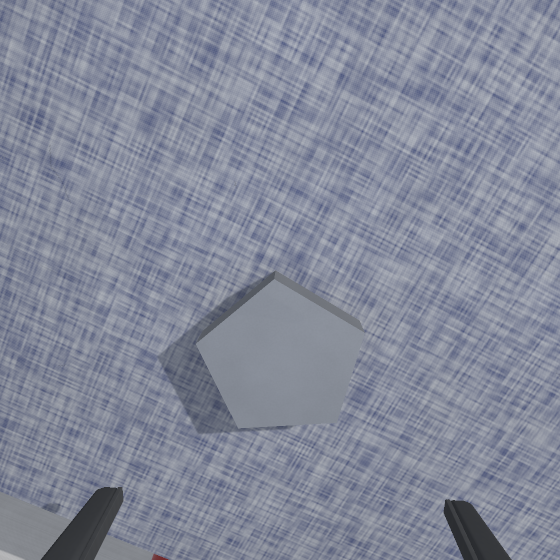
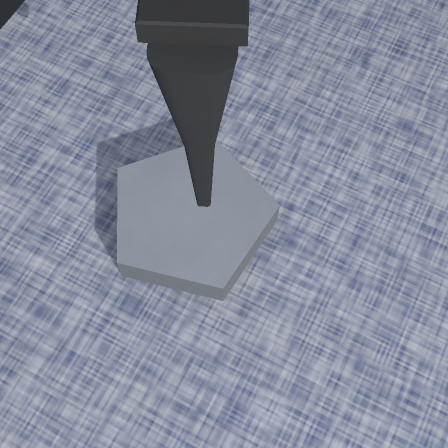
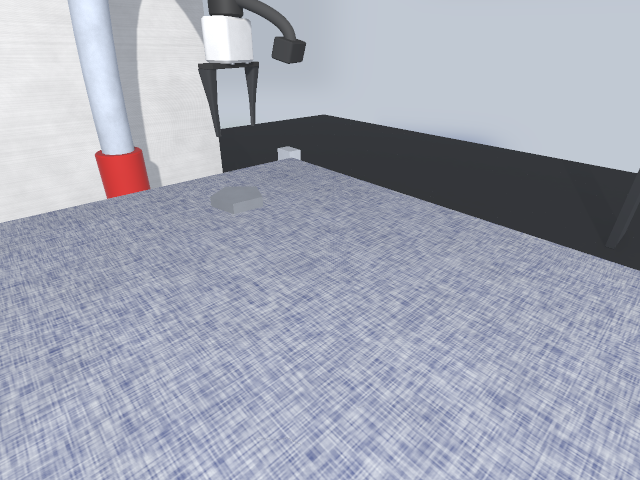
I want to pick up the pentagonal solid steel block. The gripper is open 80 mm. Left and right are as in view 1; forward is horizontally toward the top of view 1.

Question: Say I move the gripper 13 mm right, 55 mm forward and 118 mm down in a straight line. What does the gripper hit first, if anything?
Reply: The table
